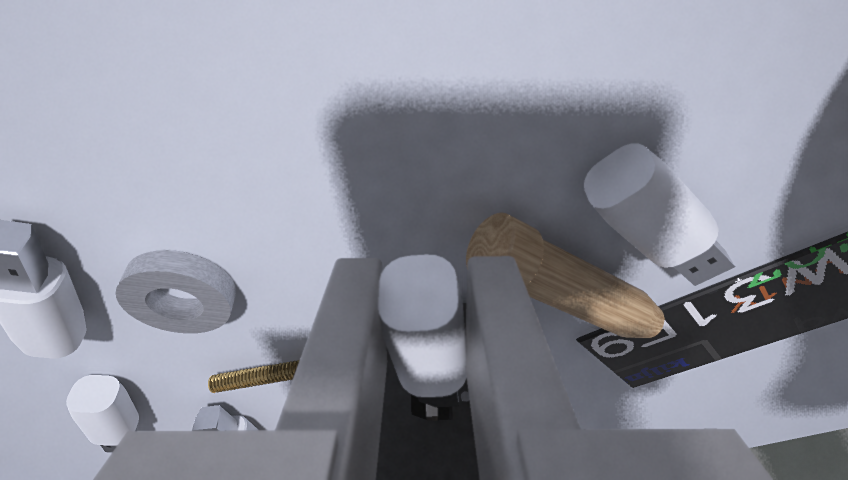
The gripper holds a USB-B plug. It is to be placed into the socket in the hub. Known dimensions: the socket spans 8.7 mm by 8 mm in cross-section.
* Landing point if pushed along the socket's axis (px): (438,398)
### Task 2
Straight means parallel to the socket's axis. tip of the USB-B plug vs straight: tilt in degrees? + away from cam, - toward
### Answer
+5°
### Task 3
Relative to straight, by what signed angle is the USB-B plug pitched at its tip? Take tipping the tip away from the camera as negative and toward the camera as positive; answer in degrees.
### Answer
-5°
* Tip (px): (438,386)
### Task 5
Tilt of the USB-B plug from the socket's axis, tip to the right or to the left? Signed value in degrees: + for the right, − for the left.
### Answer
5
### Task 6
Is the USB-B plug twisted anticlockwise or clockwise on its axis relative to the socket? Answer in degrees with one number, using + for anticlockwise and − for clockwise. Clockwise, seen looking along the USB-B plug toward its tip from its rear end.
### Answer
-2
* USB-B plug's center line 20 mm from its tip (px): (428,339)
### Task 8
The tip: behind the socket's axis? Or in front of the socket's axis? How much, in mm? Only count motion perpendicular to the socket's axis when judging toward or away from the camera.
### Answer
0 mm
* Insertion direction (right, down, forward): [0.02, 0.68, 0.73]
